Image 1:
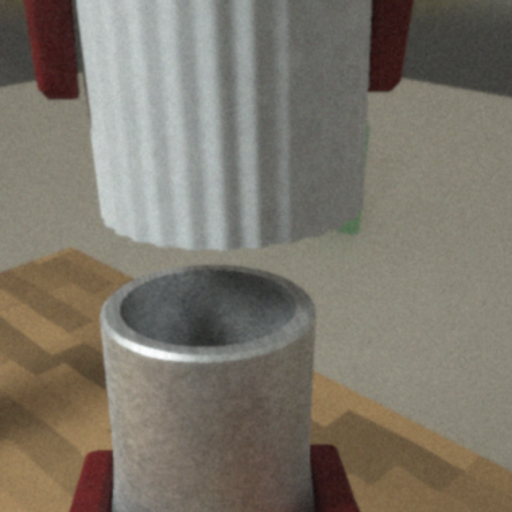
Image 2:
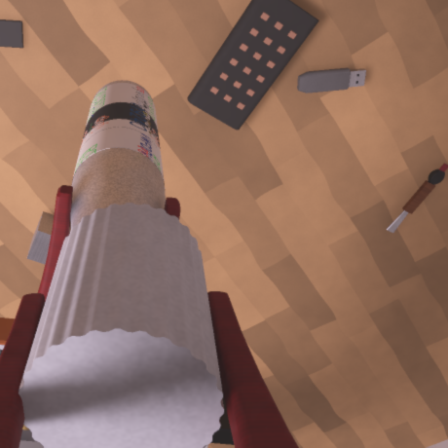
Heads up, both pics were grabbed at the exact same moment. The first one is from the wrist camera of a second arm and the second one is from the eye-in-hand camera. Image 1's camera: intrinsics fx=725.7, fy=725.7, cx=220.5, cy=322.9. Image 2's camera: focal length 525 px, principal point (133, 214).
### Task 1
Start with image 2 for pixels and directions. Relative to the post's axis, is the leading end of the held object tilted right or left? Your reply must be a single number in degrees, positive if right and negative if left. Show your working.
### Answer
Leading end at (130, 266)
30 mm back along its center line: (121, 397)
If it were straight, that would be at (129, 400)
The difference has a component of 8.4 px left
At about 7.99 px/mm, that's 8.4 / 7.99 = 1.1 mm
Its tail end leans asin(1.1 / 30) = 2° that way, so its leading end points right
Final answer: 2
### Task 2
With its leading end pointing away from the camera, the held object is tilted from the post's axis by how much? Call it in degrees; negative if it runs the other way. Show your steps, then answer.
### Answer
Leading end at (130, 266)
30 mm back along its center line: (121, 397)
If it were straight, that would be at (129, 400)
The difference has a component of 2.1 px closer to the camera
At about 5.71 px/mm, that's 2.1 / 5.71 = 0.4 mm
Its tail end leans asin(0.4 / 30) = 1° that way, so its leading end points farther from the camera
Final answer: 1
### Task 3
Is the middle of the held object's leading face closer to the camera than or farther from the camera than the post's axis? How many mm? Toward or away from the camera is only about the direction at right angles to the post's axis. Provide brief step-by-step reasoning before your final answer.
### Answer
Image 2: leading end at (130, 266), post at (113, 277)
Image 1: leading end at (231, 203), post at (208, 304)
Let g be the gap along the axis, d the offset away from image 2's camera, and s the offset to the right in image 2
s ≈ 3.2 mm
In image 2 it looks -2.2 mm out along the axis: 0.58 g + 0.82 d - 0.02 s = -2.2
In image 1 it looks 9.7 mm out along the axis: 0.9 g - 0.43 d + 0.04 s = 9.7
Solving: g = 7.0 mm, d = -7.6 mm
Final answer: closer, 7.6 mm
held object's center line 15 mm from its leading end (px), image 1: (224, 37)
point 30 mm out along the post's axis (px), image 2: (105, 398)
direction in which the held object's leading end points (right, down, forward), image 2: [0.04, -0.46, 0.89]
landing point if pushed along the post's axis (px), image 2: (131, 245)
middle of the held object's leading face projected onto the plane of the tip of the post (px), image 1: (232, 270)
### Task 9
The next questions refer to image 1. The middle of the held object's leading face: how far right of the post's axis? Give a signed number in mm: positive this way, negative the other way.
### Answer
2.4
